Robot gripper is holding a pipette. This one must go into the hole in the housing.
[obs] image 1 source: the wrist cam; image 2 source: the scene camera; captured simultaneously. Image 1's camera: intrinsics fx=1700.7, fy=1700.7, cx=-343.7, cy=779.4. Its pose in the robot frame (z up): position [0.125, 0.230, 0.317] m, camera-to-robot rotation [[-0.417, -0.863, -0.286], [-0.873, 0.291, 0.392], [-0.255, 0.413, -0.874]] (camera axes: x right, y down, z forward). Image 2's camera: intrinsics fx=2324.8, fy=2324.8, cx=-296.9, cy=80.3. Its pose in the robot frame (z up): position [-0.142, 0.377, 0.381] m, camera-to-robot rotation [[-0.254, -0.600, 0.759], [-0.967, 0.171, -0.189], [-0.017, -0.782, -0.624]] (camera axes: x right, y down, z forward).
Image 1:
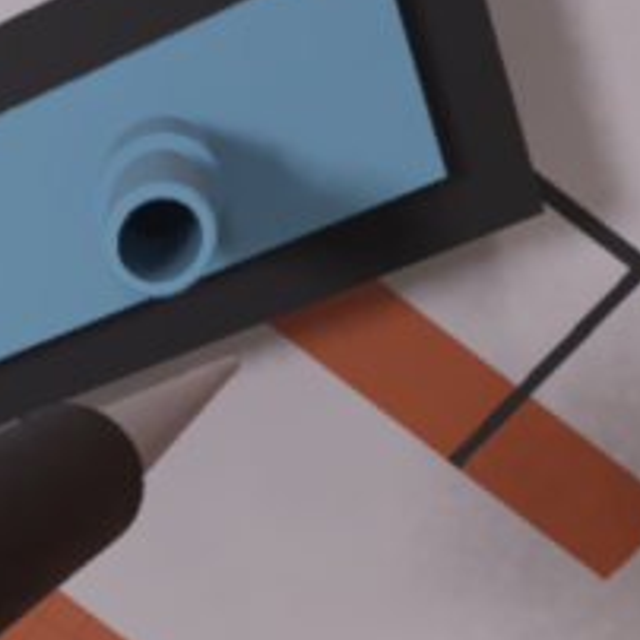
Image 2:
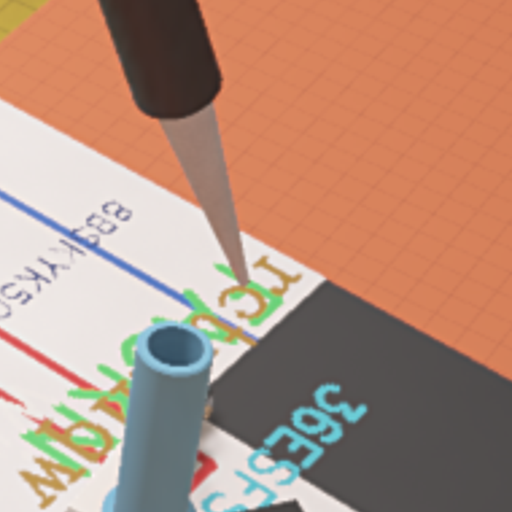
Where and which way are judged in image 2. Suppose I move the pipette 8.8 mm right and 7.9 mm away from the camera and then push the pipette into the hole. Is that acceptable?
No. That move goes the wrong way. Swing the pipette's tail end 20° right and 6° away from the camera, pivoting on its leading end. Shift the pipette 8.8 mm left and 7.9 mm away from the camera. Then slide it straight in.
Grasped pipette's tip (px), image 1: (231, 364)
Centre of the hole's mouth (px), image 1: (159, 240)
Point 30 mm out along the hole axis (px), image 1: (160, 282)
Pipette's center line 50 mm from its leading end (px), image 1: (25, 511)
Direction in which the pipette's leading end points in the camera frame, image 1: [0.57, -0.41, 0.71]
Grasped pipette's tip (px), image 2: (244, 282)
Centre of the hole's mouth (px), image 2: (175, 346)
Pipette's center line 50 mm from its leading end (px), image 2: (161, 41)
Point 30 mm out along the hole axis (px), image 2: (196, 208)
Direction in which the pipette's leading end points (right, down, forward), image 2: [0.37, 0.73, 0.58]
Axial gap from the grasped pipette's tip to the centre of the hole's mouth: 23.8 mm
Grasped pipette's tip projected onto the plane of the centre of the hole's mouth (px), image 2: (225, 391)
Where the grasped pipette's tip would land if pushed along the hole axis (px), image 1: (223, 322)
